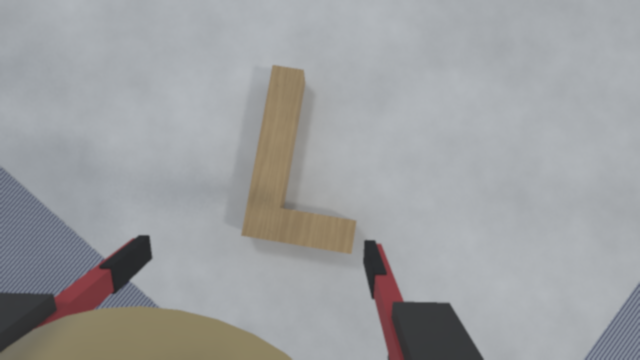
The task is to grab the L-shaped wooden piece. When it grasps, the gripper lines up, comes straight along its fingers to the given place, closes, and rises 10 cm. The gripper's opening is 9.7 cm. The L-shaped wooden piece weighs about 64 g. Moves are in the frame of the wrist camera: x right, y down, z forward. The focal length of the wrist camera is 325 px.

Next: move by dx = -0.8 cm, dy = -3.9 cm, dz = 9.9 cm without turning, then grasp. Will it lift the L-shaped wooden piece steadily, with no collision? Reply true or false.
true

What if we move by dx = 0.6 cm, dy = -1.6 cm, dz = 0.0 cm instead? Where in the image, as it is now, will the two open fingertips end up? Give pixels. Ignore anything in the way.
(165, 212) and (377, 217)

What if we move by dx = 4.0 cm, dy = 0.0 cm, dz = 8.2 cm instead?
(267, 223) and (403, 225)

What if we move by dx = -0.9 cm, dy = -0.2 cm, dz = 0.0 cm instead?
(132, 243) and (344, 247)

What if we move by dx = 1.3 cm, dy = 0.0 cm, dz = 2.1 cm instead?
(197, 238) and (383, 242)
